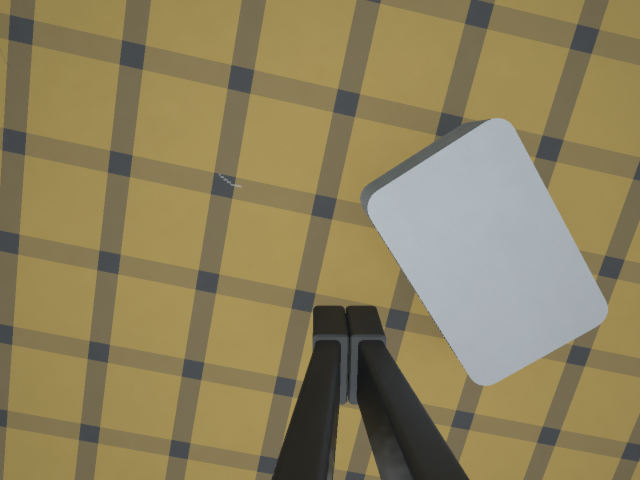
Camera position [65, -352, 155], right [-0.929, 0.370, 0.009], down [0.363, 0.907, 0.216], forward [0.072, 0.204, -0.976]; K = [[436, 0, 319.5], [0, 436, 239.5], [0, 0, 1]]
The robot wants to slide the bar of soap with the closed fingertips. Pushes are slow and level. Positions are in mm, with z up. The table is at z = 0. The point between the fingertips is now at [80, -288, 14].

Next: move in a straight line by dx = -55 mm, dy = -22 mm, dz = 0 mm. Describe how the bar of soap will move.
It slides, and turns clockwise by about 35° (seen from above).

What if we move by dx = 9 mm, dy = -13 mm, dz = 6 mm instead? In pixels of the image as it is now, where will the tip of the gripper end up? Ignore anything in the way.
[305, 320]
